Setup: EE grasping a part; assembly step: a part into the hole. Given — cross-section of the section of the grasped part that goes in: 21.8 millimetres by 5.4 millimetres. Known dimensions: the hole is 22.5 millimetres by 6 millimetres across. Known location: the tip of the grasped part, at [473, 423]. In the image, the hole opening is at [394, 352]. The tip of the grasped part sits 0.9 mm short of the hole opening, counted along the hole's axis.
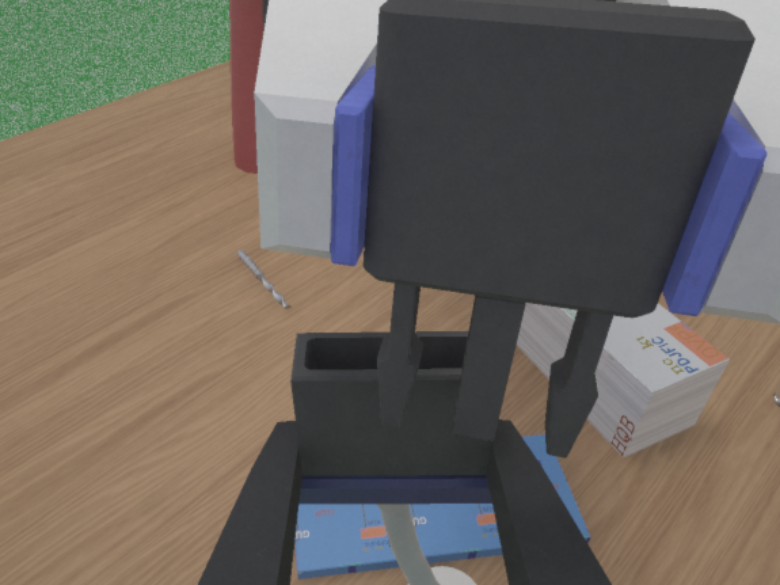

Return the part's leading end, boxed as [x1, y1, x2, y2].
[380, 392, 567, 458]

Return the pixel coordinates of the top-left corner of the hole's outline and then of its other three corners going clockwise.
[306, 338], [480, 336], [487, 368], [303, 370]

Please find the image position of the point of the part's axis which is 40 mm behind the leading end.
[556, 21]

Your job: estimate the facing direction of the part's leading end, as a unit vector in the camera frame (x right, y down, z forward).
[-0.04, 0.83, 0.56]

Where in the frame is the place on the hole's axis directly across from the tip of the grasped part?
[394, 347]

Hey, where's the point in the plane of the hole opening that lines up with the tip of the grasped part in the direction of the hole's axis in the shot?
[472, 429]

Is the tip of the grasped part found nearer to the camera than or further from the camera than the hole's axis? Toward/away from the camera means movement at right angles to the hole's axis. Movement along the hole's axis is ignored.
nearer

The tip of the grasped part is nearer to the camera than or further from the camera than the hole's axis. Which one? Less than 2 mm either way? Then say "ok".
nearer

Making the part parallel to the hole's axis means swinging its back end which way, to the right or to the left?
left

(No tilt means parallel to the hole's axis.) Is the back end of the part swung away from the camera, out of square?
Yes

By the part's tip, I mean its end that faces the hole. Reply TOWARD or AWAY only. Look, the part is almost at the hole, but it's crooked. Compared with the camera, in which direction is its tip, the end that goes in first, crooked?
TOWARD

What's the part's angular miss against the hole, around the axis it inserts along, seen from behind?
11.5 degrees clockwise

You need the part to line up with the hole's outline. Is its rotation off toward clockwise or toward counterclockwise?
It's off toward clockwise.

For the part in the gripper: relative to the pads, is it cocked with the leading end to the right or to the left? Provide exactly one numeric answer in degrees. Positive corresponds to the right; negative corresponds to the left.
0.0
